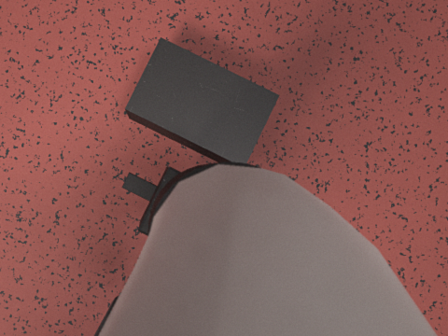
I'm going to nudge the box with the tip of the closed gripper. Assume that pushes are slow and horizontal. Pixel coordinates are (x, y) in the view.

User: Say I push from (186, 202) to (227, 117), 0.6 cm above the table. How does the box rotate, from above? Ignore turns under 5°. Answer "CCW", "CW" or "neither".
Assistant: CCW
